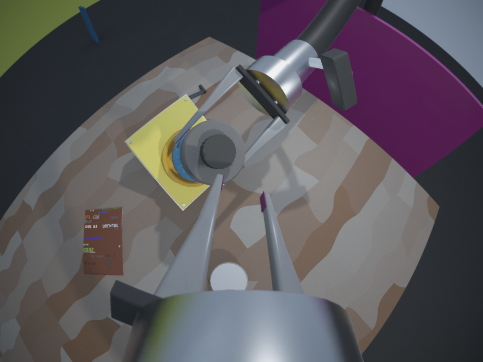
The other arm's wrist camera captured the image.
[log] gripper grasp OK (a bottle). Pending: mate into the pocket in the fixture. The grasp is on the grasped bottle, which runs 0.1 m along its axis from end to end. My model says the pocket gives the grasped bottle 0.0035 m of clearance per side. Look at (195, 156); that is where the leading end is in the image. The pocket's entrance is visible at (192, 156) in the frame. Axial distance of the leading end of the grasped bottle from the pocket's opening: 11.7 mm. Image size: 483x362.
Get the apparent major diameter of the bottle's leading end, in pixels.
45

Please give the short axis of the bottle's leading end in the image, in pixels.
44

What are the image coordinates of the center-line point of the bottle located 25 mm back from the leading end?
(200, 155)

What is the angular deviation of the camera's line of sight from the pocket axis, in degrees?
12

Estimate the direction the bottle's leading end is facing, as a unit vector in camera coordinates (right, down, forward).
[-0.42, -0.05, 0.91]

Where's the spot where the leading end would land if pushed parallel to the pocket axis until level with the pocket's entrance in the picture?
(193, 157)

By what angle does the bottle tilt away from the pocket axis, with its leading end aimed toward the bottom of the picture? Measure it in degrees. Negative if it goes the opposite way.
0

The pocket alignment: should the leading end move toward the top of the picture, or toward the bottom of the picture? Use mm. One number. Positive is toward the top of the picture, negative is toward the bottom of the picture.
0.6
